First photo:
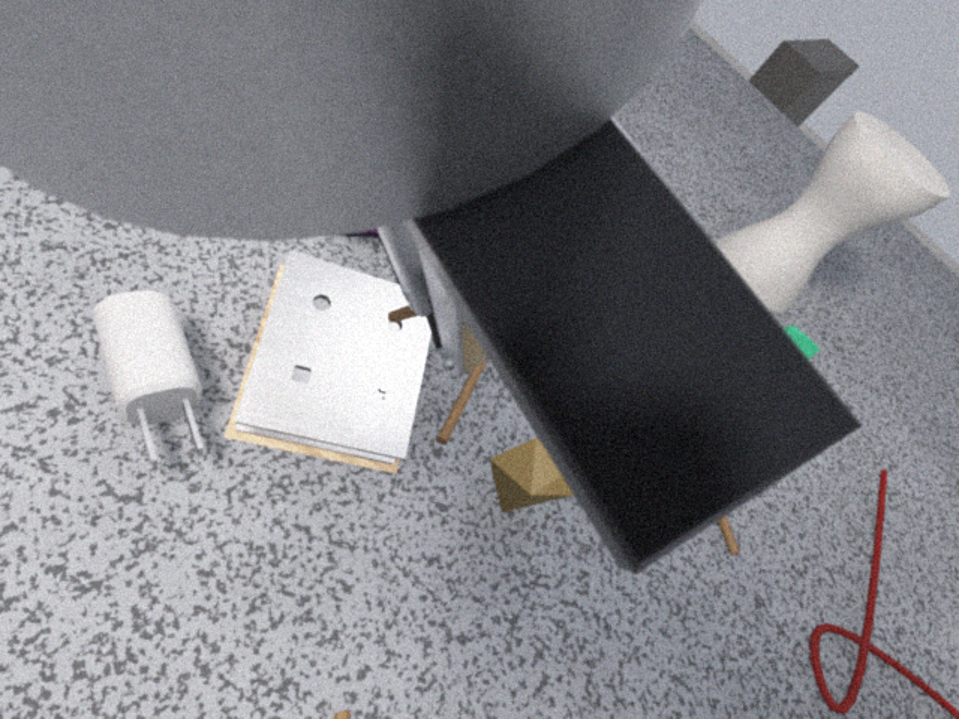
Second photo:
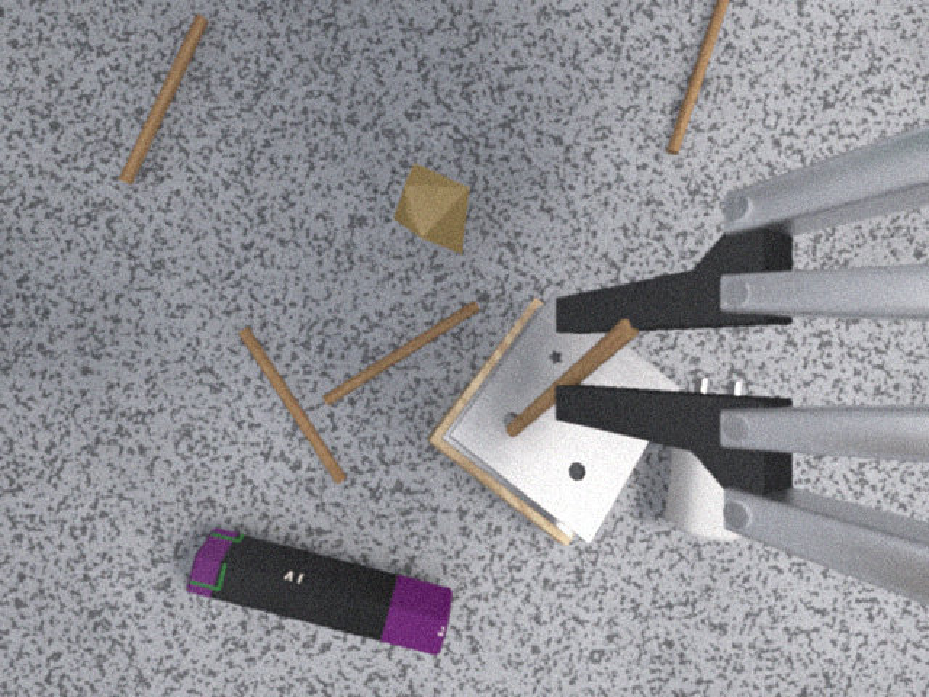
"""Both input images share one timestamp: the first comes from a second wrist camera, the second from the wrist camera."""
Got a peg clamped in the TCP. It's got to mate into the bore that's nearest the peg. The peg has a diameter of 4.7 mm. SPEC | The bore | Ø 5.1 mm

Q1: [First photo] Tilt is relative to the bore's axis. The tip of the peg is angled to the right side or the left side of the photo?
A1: It is angled to the left side.

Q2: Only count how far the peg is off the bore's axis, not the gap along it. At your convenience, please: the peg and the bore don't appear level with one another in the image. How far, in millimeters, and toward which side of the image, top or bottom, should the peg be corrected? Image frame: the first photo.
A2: Toward the bottom, 2.8 mm

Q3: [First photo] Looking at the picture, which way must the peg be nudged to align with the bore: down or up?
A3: Down

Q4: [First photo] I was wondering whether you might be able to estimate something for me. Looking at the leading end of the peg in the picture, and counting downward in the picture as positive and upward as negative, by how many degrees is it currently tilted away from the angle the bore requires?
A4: -15°

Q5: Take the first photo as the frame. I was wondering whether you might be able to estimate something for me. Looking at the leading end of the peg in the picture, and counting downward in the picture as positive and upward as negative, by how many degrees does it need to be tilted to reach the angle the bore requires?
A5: +15°

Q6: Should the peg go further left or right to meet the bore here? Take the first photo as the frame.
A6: right
